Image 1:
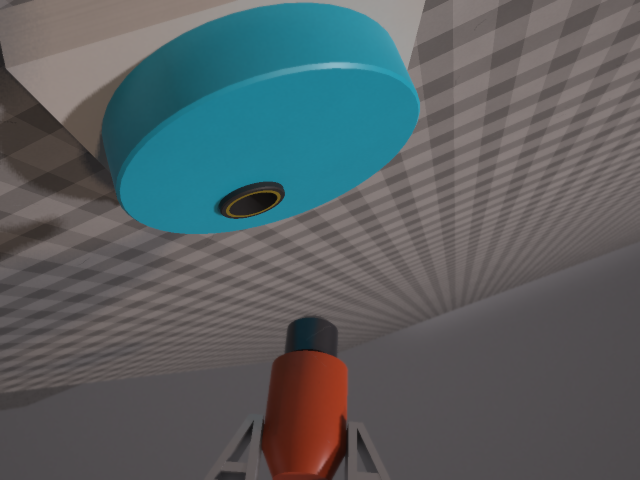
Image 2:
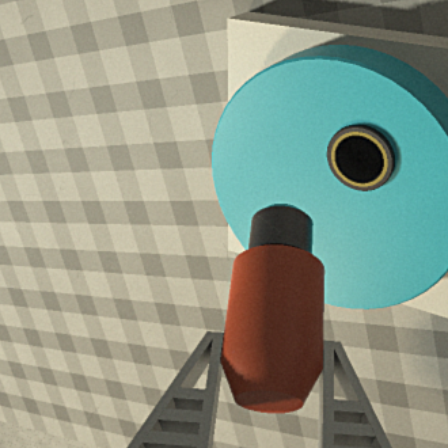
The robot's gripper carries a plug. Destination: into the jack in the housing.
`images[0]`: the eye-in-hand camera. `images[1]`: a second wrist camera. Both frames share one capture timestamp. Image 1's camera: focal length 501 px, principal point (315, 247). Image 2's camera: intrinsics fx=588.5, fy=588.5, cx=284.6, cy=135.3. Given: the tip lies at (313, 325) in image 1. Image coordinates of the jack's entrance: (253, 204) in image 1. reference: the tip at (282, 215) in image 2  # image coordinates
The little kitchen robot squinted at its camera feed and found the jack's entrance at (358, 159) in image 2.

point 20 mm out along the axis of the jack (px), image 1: (273, 264)
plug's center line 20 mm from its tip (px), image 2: (276, 294)
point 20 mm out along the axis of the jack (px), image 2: (334, 187)
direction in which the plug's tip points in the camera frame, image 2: [0.06, -0.75, 0.66]
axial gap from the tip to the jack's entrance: 40.4 mm
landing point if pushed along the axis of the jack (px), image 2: (342, 153)
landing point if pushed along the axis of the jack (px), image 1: (270, 199)
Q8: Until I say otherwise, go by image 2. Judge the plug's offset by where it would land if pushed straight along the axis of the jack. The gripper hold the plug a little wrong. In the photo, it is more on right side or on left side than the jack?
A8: Left side
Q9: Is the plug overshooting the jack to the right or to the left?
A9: left
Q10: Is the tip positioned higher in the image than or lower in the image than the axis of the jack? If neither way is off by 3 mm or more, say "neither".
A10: neither
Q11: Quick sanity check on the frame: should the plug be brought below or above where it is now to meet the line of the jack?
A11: Below
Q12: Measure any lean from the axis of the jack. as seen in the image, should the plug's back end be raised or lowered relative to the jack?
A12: it should be raised.
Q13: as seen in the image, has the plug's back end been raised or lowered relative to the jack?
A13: it's been lowered.
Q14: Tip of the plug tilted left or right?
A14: Left
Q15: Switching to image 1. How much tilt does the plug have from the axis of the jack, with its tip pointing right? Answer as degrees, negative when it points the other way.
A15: 20
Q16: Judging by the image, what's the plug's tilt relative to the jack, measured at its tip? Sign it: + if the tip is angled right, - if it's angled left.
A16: 20°
